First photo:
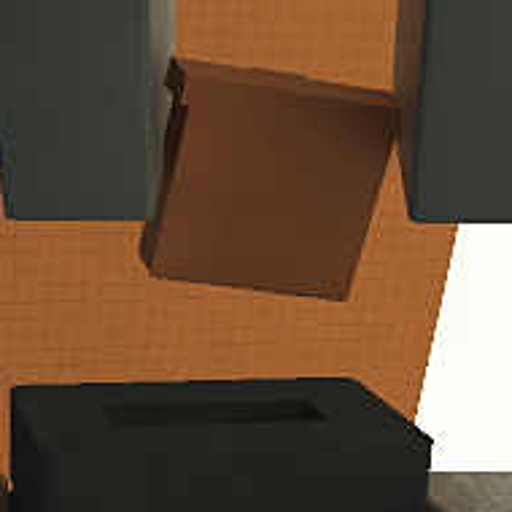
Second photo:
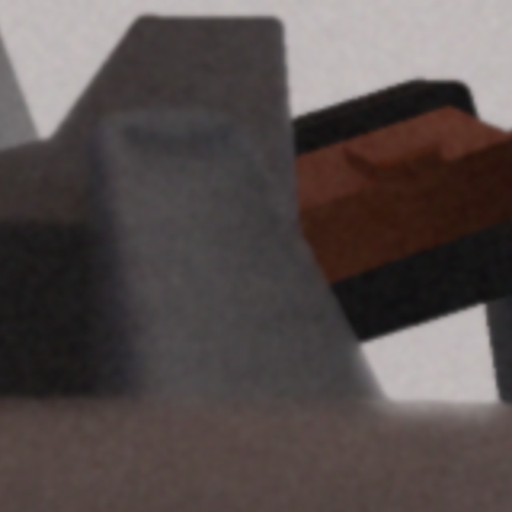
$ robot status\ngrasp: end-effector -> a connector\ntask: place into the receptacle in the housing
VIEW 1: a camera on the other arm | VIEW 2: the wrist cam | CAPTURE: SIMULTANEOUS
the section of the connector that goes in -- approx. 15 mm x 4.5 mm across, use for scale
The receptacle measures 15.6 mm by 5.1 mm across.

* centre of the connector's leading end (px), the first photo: (241, 279)
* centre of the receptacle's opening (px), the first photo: (212, 412)
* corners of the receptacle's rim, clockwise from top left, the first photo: (98, 405), (305, 399), (329, 420), (113, 426)
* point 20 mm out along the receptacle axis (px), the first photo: (230, 129)
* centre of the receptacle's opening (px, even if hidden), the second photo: (328, 237)
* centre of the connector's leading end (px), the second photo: (358, 168)
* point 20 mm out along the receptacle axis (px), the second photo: (355, 266)
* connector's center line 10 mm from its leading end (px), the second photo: (401, 195)
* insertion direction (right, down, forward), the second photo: [-0.07, 0.04, 1.00]
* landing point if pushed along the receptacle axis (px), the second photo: (346, 162)
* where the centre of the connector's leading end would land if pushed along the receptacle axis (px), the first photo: (233, 392)
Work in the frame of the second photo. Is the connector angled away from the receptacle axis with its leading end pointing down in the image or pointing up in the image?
up
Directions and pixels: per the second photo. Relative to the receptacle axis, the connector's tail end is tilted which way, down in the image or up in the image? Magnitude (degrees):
7° down
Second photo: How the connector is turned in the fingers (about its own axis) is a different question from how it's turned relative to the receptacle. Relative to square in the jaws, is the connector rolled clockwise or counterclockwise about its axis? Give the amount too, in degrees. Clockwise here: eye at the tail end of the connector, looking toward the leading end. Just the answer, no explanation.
17° counterclockwise
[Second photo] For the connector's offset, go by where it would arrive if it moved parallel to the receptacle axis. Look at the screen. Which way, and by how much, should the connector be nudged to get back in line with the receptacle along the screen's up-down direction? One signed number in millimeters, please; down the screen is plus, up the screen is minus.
+6 mm
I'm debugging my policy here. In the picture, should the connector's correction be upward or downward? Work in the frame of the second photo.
Downward
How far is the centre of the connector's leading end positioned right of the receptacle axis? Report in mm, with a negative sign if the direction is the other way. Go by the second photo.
1
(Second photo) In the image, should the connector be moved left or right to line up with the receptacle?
Left
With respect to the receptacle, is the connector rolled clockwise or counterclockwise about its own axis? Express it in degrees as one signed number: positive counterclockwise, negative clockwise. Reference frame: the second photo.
0
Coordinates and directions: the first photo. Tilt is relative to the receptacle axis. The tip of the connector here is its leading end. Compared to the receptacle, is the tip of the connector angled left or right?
Left.
